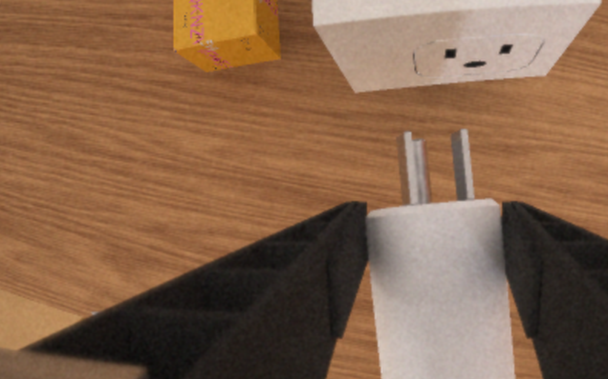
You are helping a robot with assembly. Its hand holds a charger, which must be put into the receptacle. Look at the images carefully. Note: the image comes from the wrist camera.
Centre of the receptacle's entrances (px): (476, 57)
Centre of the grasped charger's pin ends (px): (423, 136)
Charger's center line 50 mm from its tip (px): (445, 356)
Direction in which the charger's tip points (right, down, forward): [-0.10, -0.99, 0.03]
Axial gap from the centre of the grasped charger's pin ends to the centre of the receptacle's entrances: 18.1 mm
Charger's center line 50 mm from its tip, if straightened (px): (445, 356)
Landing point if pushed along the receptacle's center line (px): (416, 58)
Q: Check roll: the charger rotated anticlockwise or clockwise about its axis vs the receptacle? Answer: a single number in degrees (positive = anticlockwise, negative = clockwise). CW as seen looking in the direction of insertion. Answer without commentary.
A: -19
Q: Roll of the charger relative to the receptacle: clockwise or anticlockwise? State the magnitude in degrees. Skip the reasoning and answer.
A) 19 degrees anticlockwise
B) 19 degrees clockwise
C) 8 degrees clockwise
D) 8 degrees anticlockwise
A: B
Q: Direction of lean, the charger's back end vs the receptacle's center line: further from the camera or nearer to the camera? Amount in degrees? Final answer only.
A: 0 degrees
